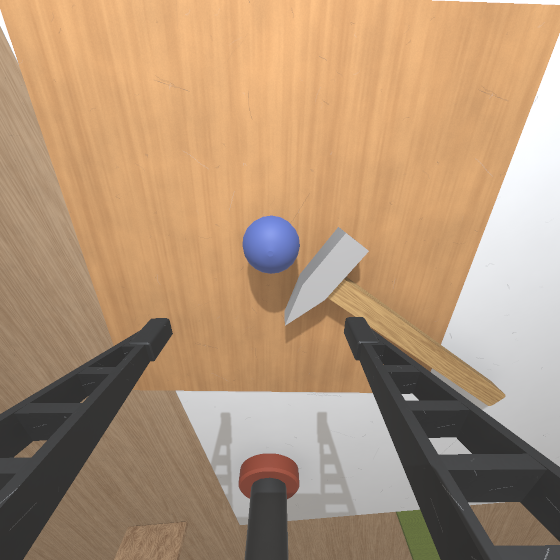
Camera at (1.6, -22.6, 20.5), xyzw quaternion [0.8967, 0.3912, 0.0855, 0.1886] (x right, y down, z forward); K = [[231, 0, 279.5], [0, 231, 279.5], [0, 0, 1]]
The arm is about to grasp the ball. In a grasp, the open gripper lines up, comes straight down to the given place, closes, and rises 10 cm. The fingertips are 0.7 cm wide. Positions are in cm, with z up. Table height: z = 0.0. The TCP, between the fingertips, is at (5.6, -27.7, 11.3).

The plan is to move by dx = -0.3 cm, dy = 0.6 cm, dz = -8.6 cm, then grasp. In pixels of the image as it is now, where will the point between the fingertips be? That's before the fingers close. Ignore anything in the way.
(269, 256)

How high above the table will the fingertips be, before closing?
2.7 cm

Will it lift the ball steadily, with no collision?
Yes
